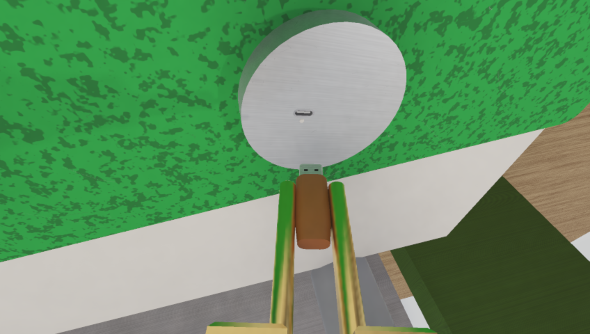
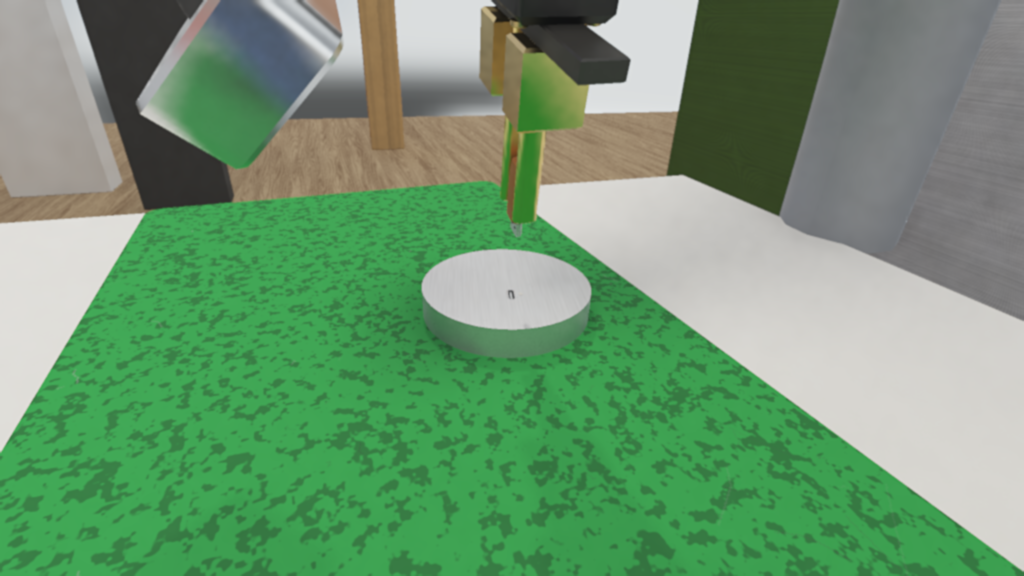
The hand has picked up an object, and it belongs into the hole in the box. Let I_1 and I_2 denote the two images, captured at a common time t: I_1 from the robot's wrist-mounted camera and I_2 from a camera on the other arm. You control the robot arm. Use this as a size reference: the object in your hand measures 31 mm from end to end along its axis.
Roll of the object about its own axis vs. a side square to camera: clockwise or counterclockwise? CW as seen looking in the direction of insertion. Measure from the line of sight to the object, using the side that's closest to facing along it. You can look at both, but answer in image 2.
counterclockwise

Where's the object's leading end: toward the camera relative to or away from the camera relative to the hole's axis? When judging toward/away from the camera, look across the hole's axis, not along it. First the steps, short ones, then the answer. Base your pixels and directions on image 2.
Image 2: leading end at [515, 231], hole at [511, 294]
Image 1: leading end at [310, 165], hole at [303, 113]
Let g be the gap along the axis, d the offset away from image 2's camera, and s the offset to the right in image 2
s ≈ 0.8 mm
In image 2 it looks 25.7 mm out along the axis: 0.88 g + 0.48 d = 25.7
In image 1 it looks -5.5 mm across the axis (right is positive): 0.76 d - 0.65 s = -5.5
Solving: g = 32.8 mm, d = -6.6 mm
Final answer: toward

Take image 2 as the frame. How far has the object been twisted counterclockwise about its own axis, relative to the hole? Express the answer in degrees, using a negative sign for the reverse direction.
13

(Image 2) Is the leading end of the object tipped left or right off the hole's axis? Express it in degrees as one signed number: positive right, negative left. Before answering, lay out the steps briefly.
Leading end at [515, 231]
10 mm back along its center line: [517, 210]
If it were straight, that would be at [516, 207]
The difference has a component of 1.0 px right
At about 2.54 px/mm, that's 1.0 / 2.54 = 0.4 mm
Its back end leans asin(0.4 / 10) = 2° that way, so its leading end points left
Final answer: -2

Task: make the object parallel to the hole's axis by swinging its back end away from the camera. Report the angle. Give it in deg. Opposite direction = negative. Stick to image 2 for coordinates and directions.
15

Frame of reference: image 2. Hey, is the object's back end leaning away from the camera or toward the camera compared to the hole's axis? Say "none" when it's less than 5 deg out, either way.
toward
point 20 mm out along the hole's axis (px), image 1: [316, 142]
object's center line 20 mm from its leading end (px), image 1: [312, 211]
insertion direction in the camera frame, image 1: [-0.23, -0.72, 0.66]
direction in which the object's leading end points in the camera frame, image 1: [0.03, -0.70, 0.71]
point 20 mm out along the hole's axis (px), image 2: [512, 253]
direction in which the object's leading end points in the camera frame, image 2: [-0.07, 0.73, 0.68]
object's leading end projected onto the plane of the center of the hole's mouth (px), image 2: [512, 301]
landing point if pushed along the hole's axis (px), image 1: [290, 112]

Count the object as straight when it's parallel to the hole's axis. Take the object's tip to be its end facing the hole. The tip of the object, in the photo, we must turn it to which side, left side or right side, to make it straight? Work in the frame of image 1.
left

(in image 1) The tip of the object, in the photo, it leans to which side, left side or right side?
right
